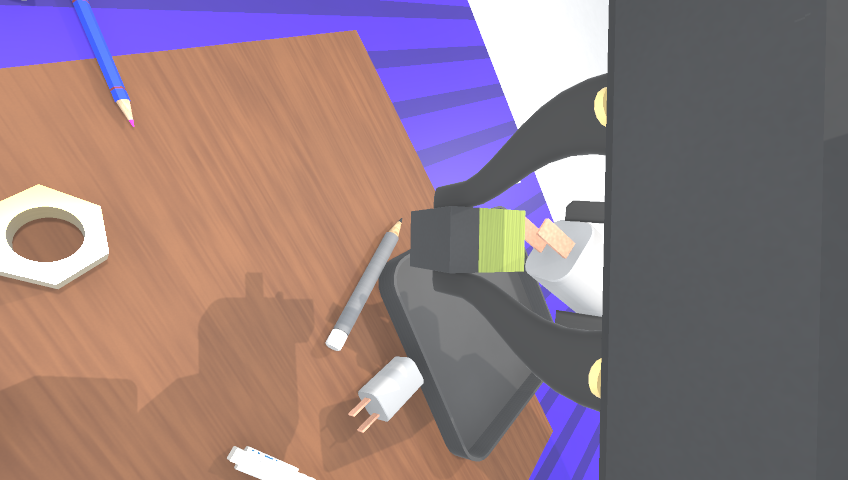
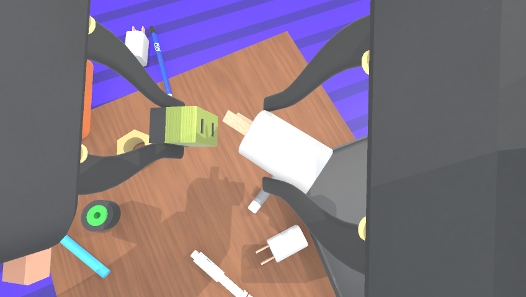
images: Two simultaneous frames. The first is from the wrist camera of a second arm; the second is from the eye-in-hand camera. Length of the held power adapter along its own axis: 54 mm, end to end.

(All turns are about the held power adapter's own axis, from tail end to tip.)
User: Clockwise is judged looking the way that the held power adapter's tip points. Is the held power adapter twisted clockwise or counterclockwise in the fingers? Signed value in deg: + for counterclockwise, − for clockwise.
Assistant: 3
